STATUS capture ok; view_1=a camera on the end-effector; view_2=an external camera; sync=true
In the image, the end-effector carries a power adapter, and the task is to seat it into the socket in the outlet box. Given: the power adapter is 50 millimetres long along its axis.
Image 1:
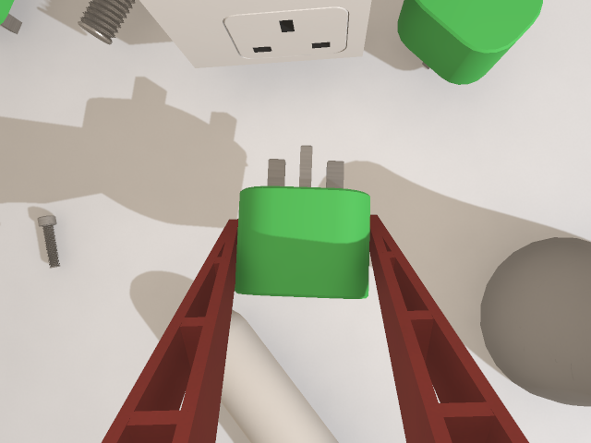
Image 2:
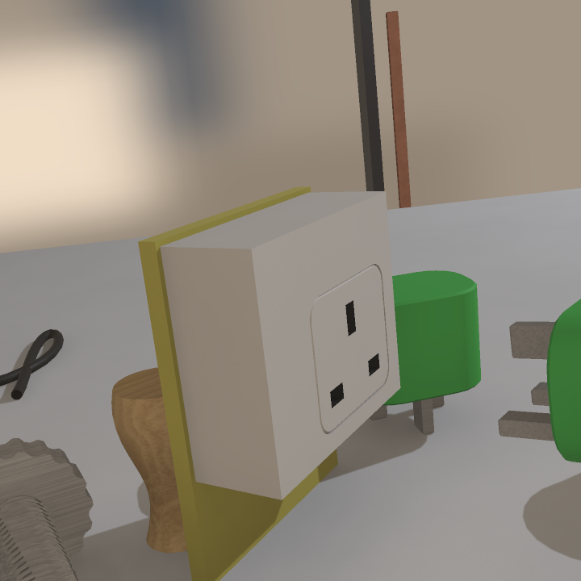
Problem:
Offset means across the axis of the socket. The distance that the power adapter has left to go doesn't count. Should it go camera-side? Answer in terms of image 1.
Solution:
Yes.

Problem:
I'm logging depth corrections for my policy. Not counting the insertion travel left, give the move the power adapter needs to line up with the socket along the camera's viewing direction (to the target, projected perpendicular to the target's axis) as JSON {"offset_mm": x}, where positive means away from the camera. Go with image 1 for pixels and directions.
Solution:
{"offset_mm": -3.9}

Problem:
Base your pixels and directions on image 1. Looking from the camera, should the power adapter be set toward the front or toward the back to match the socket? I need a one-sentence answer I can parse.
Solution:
It should be set toward the front.

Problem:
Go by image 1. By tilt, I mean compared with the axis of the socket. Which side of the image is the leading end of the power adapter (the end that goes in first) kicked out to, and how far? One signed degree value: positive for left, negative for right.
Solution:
-4.3°

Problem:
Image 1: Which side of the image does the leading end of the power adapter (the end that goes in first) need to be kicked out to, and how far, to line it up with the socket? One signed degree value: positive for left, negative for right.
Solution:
4.3°

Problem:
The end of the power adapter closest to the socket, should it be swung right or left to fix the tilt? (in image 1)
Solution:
It should be swung left.

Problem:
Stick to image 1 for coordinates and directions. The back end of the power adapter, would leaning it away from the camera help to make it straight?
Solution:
Yes

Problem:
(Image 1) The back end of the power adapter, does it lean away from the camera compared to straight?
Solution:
No

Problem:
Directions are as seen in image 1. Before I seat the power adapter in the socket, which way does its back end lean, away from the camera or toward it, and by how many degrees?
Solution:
Toward the camera, by 4.7 degrees.

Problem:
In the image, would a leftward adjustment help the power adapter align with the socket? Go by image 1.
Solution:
Yes

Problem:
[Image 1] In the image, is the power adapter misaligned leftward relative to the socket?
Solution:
No
